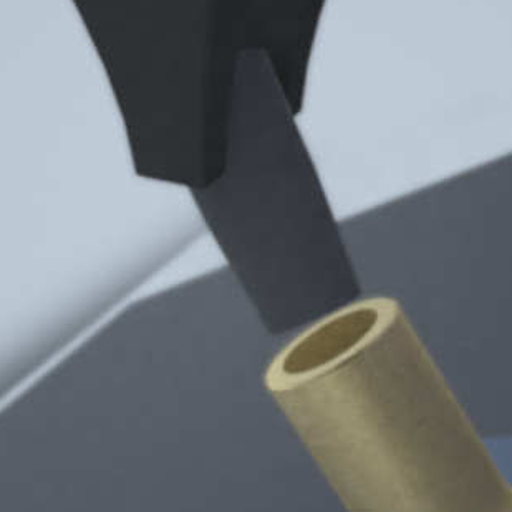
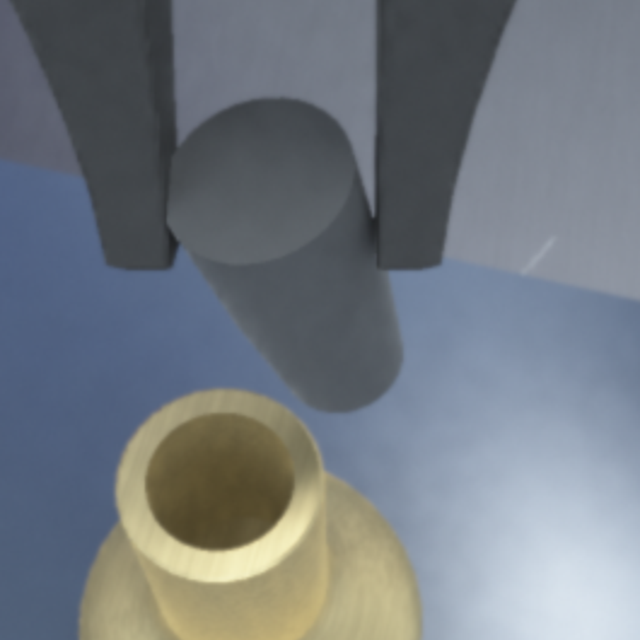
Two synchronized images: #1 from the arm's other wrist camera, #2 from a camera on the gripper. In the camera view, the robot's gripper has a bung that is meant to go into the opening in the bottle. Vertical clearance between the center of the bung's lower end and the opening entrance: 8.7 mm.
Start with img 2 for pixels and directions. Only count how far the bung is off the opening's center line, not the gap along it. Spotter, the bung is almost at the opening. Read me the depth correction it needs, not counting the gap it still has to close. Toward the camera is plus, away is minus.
+8.0 mm

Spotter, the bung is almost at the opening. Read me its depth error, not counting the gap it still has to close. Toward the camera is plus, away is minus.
-8.0 mm

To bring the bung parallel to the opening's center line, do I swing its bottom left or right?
left

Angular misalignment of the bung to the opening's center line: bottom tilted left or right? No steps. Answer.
right
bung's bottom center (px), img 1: [315, 313]
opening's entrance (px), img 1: [329, 340]
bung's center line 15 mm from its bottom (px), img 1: [262, 199]
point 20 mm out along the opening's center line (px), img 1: [252, 219]
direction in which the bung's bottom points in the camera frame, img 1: [0.42, 0.91, -0.01]
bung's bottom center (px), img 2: [342, 356]
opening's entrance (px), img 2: [220, 480]
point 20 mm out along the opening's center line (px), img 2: [200, 394]
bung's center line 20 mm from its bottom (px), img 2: [291, 250]
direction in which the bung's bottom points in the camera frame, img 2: [0.22, 0.44, 0.87]
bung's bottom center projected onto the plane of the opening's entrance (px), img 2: [342, 395]
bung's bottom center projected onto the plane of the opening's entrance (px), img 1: [353, 373]

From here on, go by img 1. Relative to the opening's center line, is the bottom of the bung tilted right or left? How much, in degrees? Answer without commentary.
7° left
